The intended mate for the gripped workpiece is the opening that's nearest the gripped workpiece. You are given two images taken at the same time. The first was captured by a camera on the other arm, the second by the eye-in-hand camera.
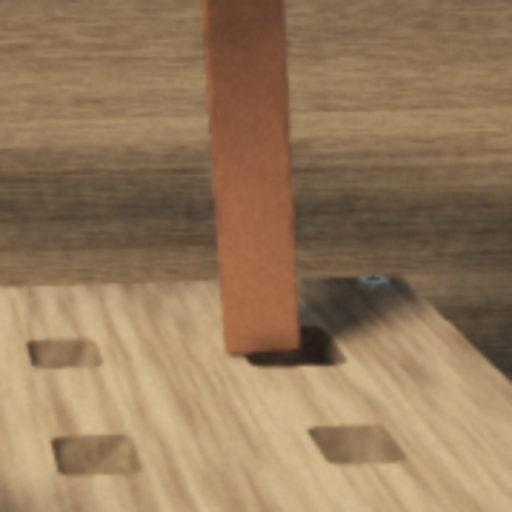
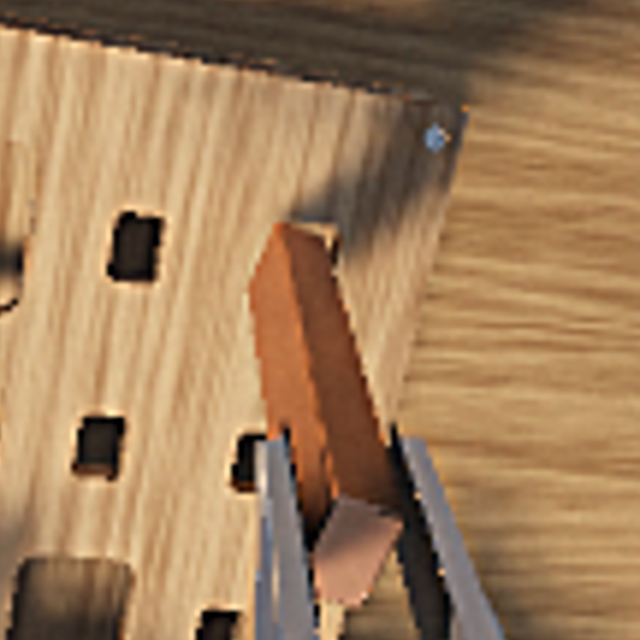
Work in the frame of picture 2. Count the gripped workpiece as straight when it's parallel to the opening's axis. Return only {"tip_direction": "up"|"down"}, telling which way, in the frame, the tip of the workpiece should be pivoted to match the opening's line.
{"tip_direction": "down"}
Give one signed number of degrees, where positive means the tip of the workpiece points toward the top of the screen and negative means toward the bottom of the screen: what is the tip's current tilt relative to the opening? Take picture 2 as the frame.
8
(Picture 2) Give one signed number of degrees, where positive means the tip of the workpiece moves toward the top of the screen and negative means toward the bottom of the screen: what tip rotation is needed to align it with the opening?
-8
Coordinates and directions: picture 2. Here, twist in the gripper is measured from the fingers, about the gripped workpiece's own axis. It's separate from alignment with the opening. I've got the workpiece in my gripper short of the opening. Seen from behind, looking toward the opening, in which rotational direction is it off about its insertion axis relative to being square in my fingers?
Clockwise
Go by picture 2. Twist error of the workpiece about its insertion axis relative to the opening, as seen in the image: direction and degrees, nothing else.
clockwise 9°
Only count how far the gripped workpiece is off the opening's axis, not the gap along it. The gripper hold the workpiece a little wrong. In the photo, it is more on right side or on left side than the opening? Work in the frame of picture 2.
Left side
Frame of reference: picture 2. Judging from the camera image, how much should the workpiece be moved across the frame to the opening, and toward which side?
2.9 mm toward the right
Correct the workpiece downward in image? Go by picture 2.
Yes
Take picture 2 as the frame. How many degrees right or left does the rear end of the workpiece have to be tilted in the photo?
8° right.
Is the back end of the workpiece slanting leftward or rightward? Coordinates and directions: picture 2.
It slants leftward.
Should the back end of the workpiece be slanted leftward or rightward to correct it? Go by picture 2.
It should be slanted rightward.
